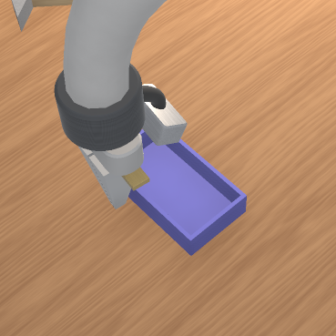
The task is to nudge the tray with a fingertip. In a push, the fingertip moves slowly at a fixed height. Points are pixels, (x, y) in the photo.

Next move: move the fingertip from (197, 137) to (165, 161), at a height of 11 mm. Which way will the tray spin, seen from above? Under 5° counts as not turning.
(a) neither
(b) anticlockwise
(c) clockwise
b
